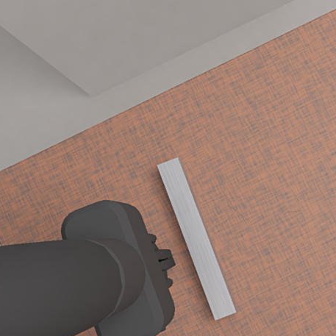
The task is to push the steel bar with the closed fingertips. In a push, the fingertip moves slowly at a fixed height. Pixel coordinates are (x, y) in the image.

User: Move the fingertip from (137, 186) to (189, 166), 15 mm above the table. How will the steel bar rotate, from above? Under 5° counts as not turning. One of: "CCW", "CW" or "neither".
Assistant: CW
